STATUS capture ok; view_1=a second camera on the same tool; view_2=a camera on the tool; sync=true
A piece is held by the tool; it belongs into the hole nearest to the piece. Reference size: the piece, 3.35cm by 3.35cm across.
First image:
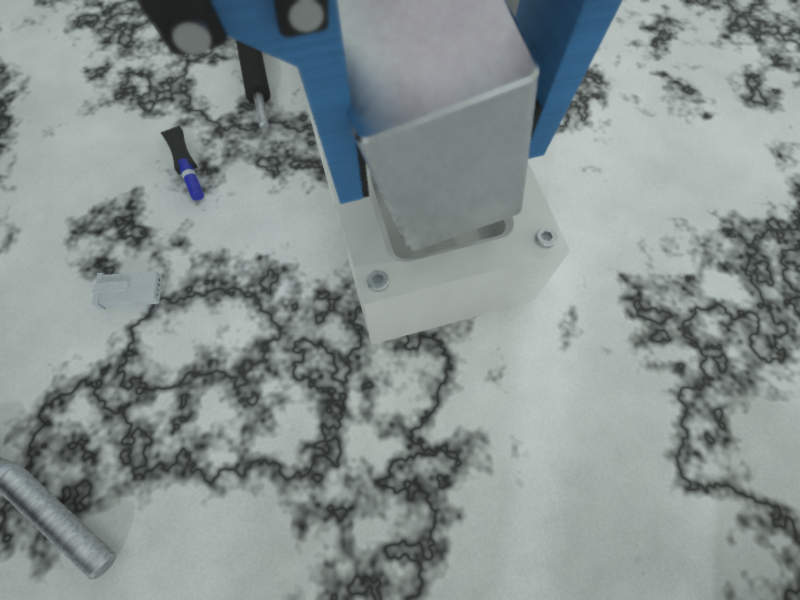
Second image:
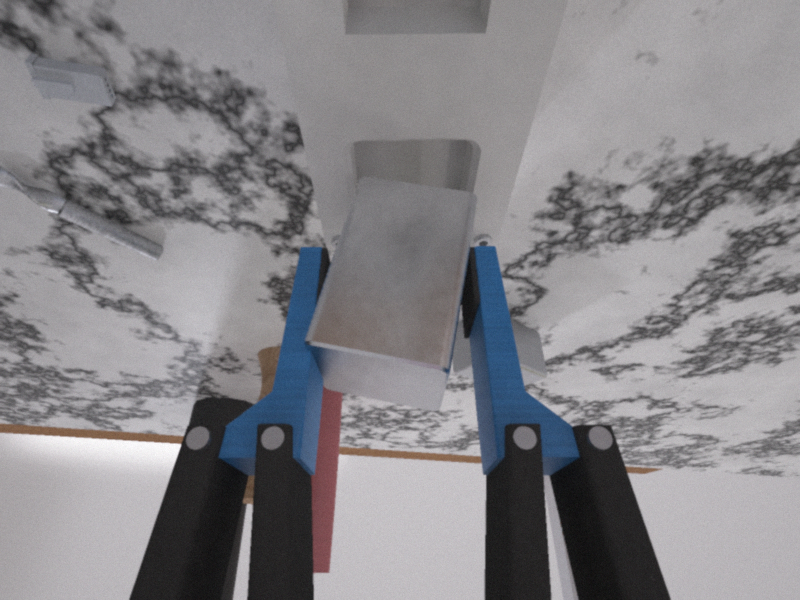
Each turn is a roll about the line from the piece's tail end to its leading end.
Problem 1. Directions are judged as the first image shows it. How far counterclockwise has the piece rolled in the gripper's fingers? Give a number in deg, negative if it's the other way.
0
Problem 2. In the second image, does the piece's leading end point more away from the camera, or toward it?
Away
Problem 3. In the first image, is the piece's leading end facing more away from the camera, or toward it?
Away
